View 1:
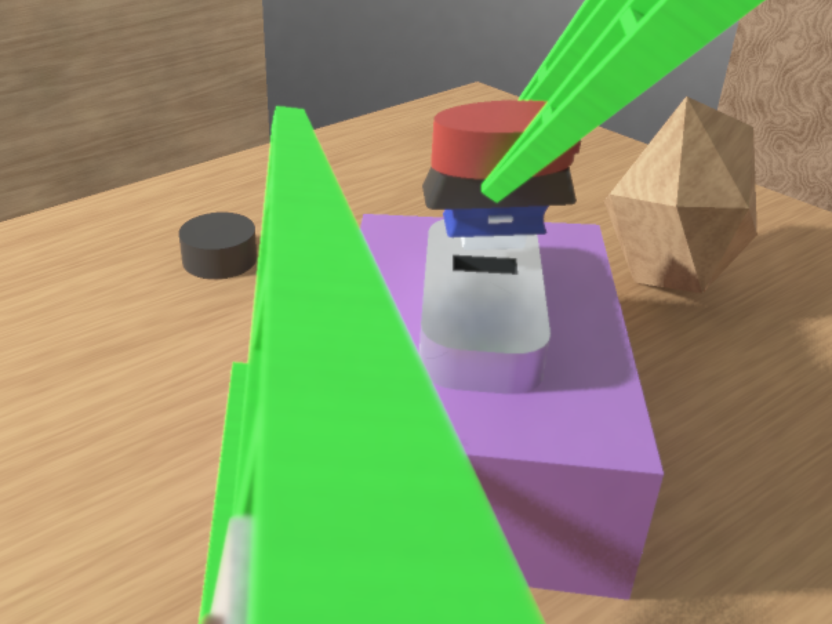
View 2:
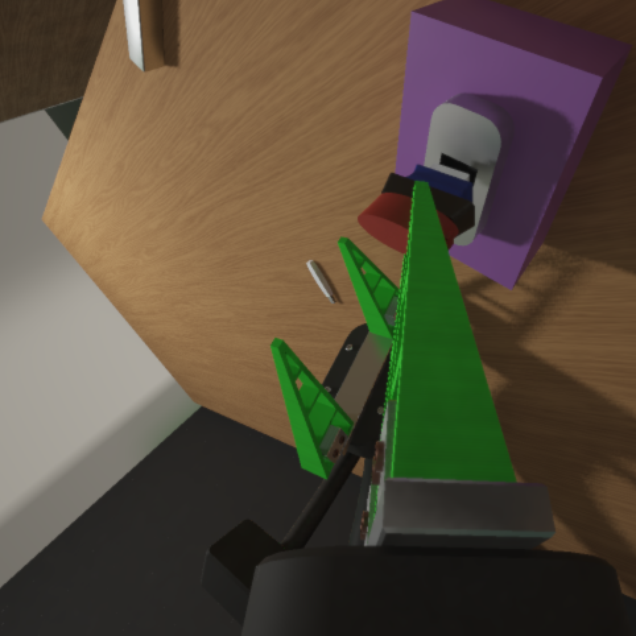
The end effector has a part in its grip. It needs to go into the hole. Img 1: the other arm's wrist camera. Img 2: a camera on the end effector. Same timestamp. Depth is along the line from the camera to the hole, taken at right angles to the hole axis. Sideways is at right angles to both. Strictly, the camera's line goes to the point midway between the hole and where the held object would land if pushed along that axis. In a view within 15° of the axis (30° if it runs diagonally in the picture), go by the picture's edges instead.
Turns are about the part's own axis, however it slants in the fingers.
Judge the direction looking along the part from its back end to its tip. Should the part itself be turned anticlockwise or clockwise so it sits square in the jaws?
Clockwise

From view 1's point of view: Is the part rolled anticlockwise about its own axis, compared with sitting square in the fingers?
Yes

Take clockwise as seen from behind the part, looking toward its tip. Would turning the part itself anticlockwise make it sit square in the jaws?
No

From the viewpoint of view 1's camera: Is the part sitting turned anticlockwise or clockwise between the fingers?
Anticlockwise
